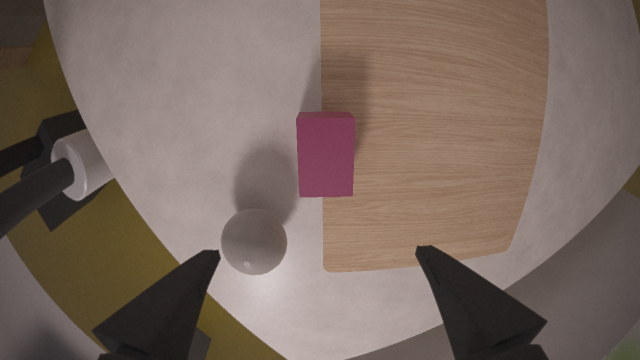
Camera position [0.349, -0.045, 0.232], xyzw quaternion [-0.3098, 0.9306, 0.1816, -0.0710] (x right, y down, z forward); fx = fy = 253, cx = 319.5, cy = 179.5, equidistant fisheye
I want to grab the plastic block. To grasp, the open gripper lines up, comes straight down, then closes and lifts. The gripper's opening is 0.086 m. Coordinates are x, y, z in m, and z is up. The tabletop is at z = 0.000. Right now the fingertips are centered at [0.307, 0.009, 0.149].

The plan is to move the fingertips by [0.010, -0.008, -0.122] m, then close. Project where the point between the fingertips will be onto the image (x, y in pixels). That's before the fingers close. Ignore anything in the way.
[312, 148]

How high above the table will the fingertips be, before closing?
0.027 m

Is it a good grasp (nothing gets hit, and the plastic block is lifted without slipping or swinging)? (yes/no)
yes
